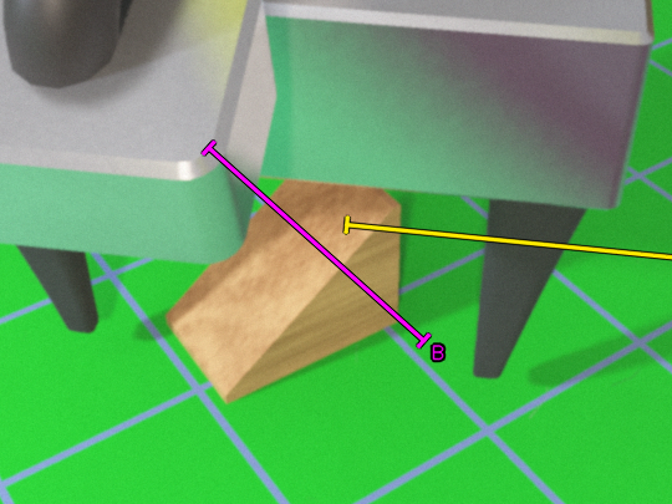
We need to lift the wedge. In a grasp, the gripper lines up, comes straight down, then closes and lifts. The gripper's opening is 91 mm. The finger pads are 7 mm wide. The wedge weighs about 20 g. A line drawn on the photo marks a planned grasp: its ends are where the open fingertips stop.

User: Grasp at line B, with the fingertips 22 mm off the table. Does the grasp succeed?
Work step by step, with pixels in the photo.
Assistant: Open fingertips: [208, 147] and [423, 340]
Way in: clear.
The fingers overlap it by 10 mm from their tips.
Width at the pads: 31 mm
Once gripped, the pads press on it head-on.
Weight: about 20 g
Center of mass: [303, 274], 4 mm horizontally from the middle of where it's gripped
The pads can hold that.
Answer: Yes
